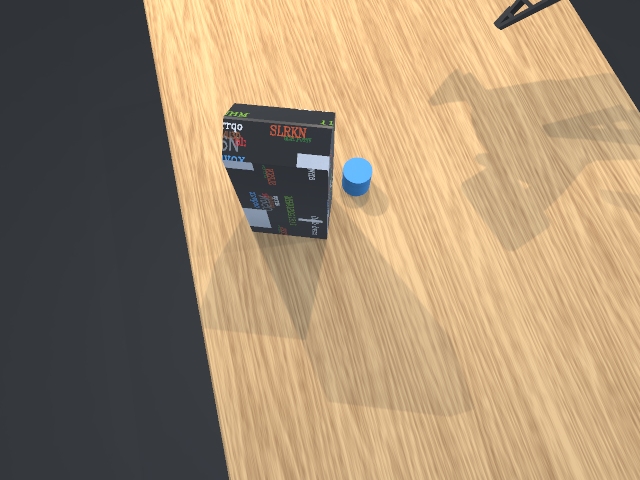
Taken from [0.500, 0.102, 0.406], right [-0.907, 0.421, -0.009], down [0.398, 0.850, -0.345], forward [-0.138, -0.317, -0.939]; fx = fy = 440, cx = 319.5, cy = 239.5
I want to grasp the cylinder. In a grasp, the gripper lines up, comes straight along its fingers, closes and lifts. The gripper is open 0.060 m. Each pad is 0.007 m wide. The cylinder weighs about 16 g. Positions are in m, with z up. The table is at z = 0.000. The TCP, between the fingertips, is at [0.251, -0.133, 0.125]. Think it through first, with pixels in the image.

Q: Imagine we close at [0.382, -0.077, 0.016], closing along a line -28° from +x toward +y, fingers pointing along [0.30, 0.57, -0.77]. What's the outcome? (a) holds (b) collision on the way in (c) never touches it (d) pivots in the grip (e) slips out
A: Open fingertips: [325, 174] and [385, 177]
Their height above the table: 0.016 m
Way in: clear.
The fingers overlap it by 0.018 m from their tips.
Width at the pads: 0.028 m
Once gripped, the pads press on it head-on.
Weight: about 16 g
Center of mass: [356, 177]
The pads can hold that.
Answer: a
